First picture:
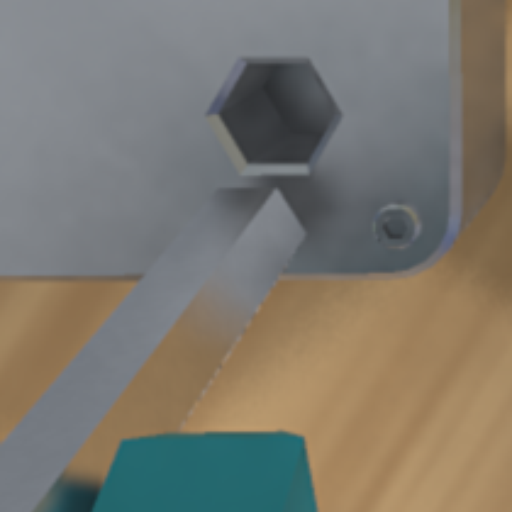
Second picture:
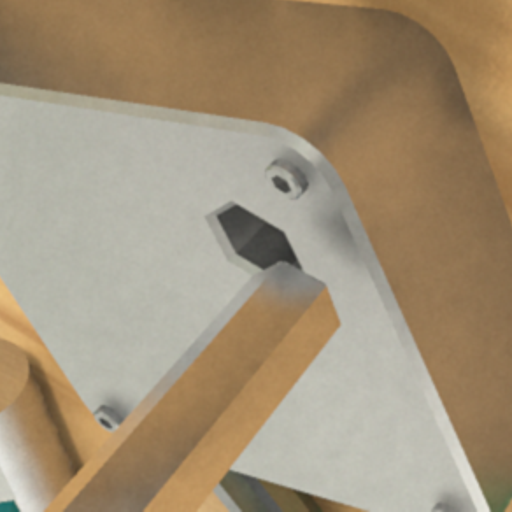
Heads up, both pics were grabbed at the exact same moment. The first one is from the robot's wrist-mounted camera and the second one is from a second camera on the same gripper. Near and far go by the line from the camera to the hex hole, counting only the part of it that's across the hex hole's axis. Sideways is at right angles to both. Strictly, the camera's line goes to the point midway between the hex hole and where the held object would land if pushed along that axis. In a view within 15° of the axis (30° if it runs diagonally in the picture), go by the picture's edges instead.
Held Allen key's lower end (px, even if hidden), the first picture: (250,231)
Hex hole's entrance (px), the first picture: (274,115)
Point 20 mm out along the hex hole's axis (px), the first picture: (180,177)
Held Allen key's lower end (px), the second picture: (300,296)
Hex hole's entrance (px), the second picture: (255,246)
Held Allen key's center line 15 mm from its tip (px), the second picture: (204,411)
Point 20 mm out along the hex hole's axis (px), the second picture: (112,396)
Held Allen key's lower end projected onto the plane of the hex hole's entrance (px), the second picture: (327,265)
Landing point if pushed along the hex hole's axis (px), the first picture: (268,216)
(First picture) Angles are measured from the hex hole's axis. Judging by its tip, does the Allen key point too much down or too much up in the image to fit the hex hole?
up
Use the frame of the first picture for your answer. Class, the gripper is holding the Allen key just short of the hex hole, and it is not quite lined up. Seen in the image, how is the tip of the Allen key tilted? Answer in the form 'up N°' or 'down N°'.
up 6°
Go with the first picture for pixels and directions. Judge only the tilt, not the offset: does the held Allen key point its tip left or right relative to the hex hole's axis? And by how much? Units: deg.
Left, 4 degrees
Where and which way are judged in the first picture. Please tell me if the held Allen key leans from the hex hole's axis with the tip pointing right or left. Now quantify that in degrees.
Left, 4 degrees
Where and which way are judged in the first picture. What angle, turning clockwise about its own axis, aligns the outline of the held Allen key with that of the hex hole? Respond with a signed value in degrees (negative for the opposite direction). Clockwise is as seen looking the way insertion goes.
-1
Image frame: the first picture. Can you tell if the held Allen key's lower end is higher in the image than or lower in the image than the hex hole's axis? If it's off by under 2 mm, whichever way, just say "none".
Lower
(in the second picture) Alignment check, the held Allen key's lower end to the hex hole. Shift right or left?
Left
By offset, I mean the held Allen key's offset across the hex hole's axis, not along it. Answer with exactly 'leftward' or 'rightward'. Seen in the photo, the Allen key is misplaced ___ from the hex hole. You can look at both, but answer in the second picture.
rightward
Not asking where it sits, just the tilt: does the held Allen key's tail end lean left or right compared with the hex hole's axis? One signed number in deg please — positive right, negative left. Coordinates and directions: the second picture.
1
